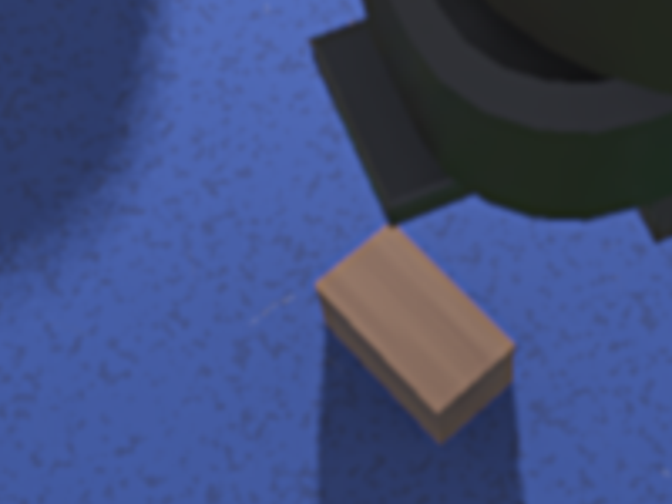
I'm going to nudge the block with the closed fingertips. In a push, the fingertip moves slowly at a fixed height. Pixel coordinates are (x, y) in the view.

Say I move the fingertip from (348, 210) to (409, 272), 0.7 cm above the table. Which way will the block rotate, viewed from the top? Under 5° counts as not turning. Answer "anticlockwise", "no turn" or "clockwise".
clockwise
